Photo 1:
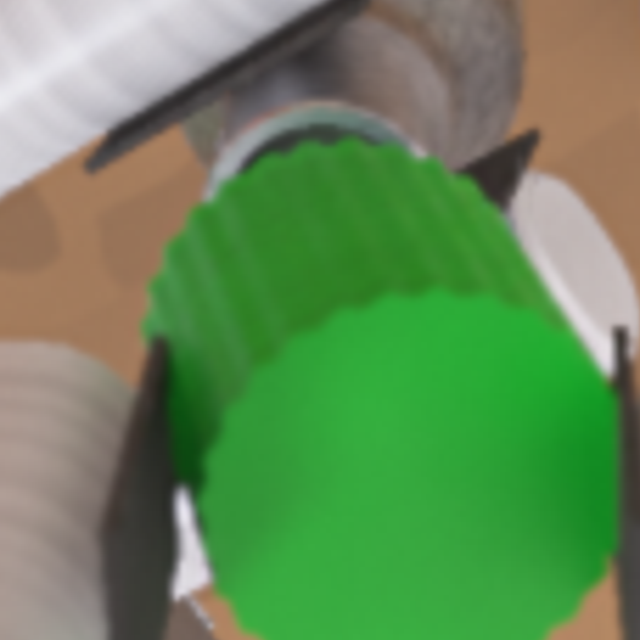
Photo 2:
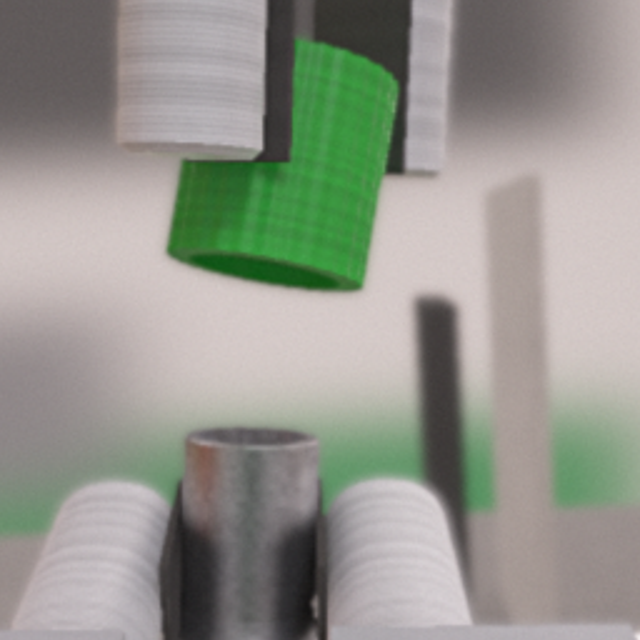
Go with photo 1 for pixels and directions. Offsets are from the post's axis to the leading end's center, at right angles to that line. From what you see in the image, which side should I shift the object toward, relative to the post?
The left

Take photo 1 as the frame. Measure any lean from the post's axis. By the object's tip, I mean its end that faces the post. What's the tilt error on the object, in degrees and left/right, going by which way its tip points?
13.1° left
